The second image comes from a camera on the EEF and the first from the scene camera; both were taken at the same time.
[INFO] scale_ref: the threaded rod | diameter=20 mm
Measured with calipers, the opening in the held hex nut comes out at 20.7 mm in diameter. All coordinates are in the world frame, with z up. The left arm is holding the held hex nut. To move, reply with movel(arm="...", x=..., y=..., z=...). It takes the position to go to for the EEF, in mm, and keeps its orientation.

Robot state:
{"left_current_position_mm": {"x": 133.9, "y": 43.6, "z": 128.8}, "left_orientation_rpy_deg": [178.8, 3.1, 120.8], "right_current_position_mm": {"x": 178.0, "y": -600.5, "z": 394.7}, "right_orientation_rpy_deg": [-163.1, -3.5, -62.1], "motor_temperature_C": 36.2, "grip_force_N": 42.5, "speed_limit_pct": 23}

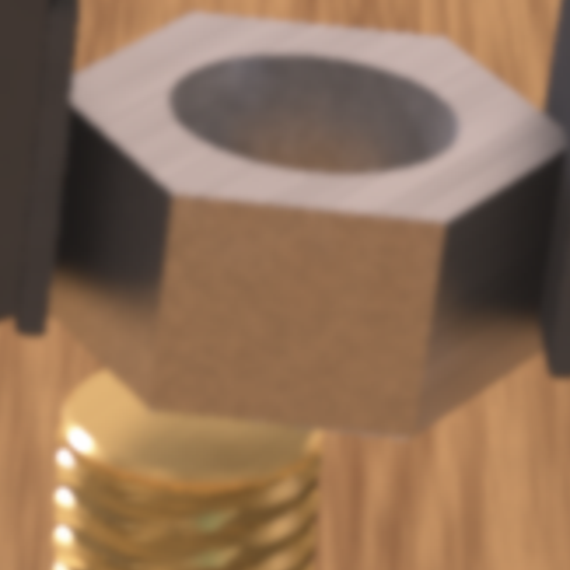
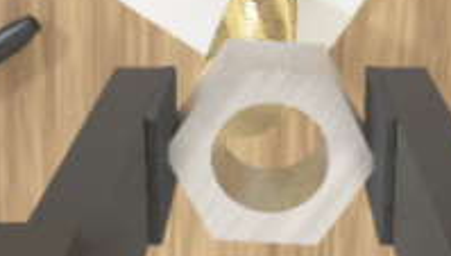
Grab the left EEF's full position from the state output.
{"x": 133.9, "y": 43.6, "z": 128.8}
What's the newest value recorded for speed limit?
23%
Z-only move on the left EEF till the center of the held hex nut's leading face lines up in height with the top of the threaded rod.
movel(arm="left", x=133.9, y=43.6, z=120.6)
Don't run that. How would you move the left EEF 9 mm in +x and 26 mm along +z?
movel(arm="left", x=142.9, y=43.6, z=154.8)
